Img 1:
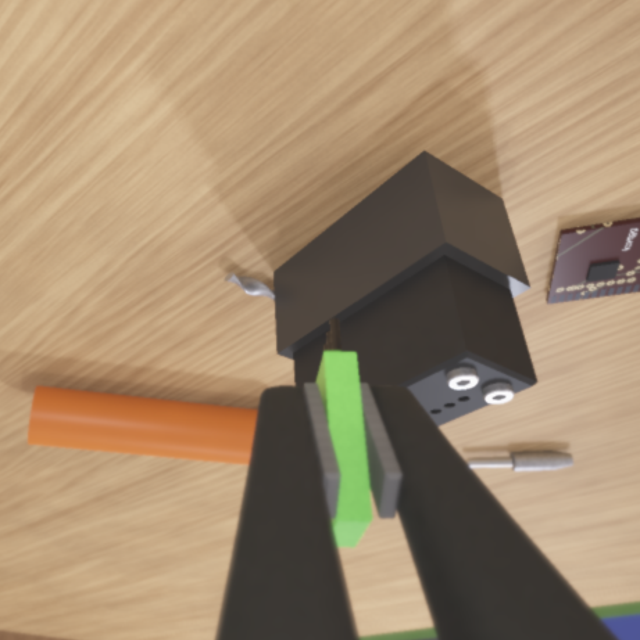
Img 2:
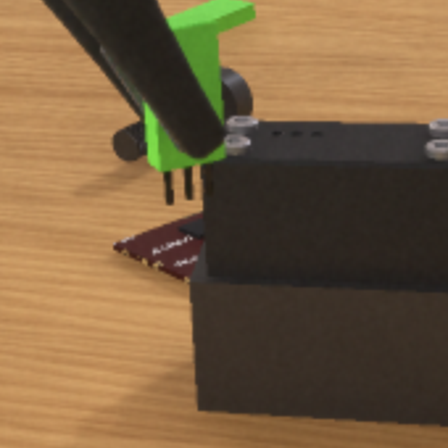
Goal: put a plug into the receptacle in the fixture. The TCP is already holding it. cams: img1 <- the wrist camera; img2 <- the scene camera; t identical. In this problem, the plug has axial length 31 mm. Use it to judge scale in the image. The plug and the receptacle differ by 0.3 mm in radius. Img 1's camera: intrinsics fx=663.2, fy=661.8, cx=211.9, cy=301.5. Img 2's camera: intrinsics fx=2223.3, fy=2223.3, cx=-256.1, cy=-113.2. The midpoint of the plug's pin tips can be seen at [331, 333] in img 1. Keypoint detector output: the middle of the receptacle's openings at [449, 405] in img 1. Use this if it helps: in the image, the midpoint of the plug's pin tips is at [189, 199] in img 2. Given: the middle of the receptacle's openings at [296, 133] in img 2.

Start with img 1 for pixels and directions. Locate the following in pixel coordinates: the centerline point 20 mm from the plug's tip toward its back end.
[340, 456]

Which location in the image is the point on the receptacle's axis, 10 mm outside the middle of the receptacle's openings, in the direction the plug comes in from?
[459, 453]

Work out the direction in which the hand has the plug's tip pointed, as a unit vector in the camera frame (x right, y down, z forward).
[0.04, -0.81, 0.58]

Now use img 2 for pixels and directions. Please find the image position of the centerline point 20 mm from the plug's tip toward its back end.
[181, 84]

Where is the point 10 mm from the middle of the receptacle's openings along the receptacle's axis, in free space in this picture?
[293, 80]

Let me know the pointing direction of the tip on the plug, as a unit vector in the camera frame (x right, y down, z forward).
[0.12, 0.96, 0.26]

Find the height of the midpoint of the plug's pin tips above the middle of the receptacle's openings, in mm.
4.8

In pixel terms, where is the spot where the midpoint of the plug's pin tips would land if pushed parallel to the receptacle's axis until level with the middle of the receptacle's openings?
[191, 226]

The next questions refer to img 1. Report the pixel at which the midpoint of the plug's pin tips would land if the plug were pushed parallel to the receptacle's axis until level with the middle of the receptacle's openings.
[328, 307]

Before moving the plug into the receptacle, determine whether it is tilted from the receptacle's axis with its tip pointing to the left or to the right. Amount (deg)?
1° right

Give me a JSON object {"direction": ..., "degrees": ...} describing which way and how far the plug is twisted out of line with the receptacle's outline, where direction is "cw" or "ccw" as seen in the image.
{"direction": "ccw", "degrees": 34}

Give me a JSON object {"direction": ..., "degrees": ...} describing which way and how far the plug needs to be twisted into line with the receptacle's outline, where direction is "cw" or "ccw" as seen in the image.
{"direction": "cw", "degrees": 34}

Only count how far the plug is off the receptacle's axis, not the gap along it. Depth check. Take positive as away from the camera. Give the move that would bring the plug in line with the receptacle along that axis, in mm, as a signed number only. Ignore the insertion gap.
+41.1

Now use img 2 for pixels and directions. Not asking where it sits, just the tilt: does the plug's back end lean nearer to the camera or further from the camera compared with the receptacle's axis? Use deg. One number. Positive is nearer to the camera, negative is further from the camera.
2
